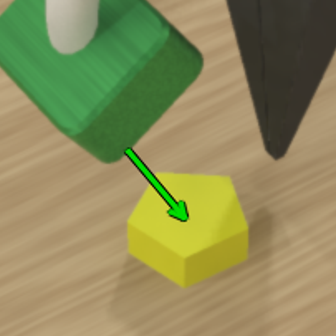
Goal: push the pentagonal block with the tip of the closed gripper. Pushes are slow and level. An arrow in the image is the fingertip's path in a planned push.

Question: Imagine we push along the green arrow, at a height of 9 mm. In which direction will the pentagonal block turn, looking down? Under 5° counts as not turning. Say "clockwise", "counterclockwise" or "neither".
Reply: neither
